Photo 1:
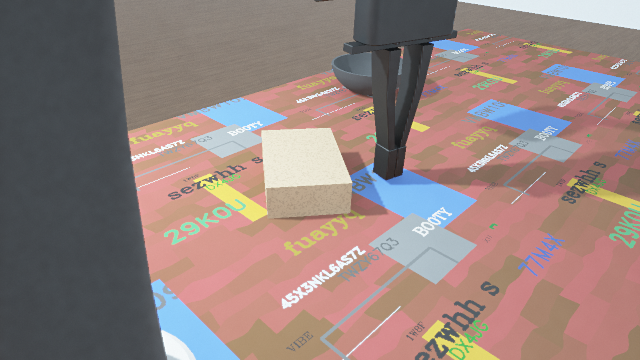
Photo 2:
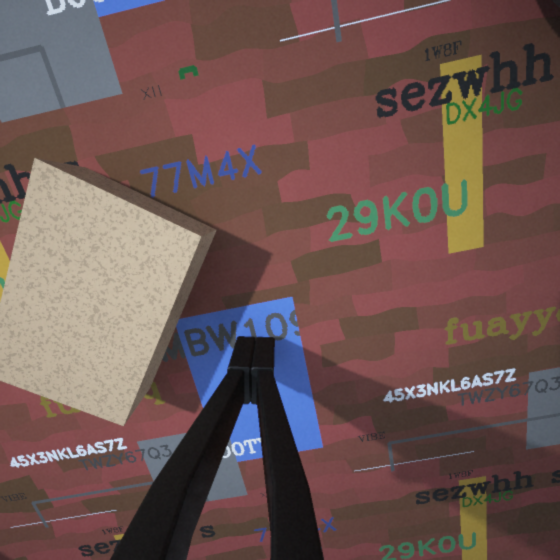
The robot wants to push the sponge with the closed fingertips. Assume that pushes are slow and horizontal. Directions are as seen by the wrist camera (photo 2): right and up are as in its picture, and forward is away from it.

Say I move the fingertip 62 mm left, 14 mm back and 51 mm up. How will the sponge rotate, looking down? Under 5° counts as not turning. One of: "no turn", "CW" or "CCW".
CCW

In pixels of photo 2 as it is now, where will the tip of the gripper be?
(129, 257)

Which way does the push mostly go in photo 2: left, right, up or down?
left

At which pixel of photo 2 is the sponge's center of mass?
(105, 299)

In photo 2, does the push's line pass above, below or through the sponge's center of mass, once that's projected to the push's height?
Above it

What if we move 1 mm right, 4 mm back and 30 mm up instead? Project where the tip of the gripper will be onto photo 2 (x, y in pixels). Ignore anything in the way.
(256, 298)
